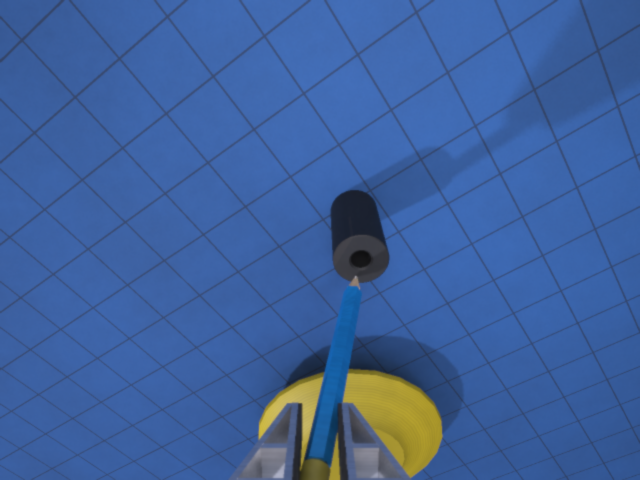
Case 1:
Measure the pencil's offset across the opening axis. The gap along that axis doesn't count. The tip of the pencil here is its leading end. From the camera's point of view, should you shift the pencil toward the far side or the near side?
The near side

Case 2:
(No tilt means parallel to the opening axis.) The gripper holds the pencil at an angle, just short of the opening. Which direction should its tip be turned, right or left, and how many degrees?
Left, 11 degrees

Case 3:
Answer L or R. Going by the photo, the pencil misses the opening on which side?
L

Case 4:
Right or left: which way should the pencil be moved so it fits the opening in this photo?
right

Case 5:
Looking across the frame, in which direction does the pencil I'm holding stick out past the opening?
To the left.
